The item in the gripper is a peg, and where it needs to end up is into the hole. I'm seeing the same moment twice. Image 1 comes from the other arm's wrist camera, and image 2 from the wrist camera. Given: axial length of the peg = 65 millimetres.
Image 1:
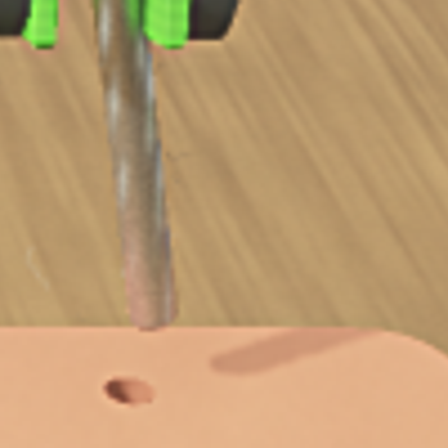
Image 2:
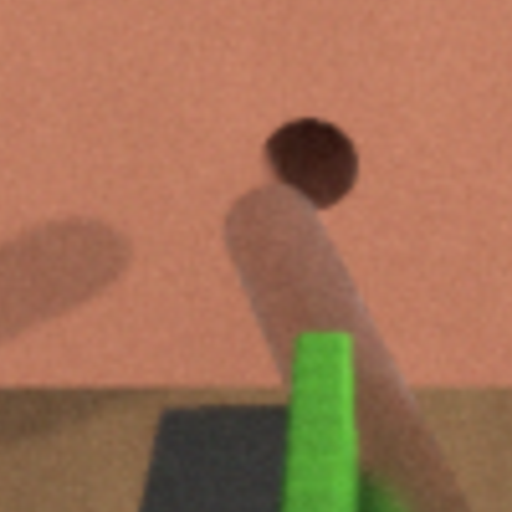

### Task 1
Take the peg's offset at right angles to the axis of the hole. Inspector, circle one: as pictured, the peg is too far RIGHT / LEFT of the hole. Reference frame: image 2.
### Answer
Left

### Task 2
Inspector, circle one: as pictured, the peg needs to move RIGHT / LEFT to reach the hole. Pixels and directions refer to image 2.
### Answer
Right

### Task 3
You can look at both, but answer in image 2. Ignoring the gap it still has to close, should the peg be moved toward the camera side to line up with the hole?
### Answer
Yes

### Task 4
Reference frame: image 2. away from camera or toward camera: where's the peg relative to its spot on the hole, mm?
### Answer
away from camera, 1.0 mm

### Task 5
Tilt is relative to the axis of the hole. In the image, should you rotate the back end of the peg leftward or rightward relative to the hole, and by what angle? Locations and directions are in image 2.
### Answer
Leftward, 14°

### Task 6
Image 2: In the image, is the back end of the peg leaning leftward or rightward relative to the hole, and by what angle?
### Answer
Rightward, 14°

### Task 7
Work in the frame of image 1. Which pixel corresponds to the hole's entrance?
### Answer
(129, 391)

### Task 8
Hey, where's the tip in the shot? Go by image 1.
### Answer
(154, 322)

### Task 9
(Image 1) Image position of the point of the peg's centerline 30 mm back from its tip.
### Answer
(123, 41)

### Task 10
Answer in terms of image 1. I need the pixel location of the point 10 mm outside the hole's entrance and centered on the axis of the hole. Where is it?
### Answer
(143, 304)

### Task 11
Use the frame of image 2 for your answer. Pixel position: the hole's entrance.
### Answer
(309, 165)

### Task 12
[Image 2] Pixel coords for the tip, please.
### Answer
(268, 223)

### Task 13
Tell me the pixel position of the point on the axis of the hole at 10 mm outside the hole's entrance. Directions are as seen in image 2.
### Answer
(298, 228)

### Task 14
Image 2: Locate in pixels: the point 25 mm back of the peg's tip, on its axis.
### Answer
(367, 434)

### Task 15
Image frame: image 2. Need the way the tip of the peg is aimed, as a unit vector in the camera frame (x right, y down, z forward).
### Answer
[-0.32, -0.30, 0.90]

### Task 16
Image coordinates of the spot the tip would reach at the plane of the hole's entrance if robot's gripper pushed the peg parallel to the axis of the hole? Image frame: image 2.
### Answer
(278, 176)

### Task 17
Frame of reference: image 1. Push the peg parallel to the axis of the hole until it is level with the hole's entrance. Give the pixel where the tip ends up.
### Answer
(143, 387)
